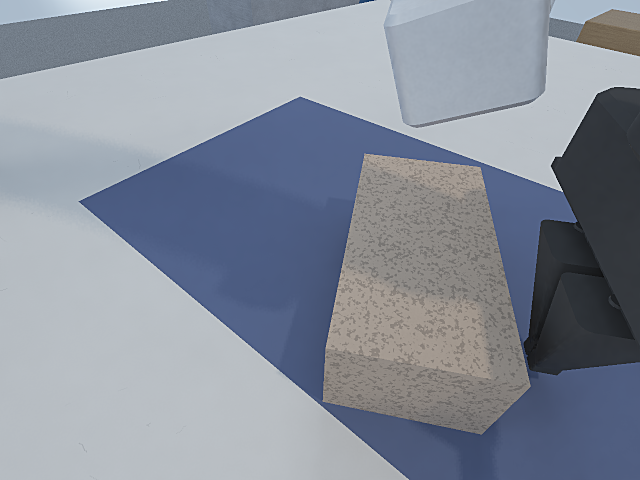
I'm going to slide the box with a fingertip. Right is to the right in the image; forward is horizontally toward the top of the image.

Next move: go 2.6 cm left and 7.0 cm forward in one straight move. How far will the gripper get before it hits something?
About 2.5 cm
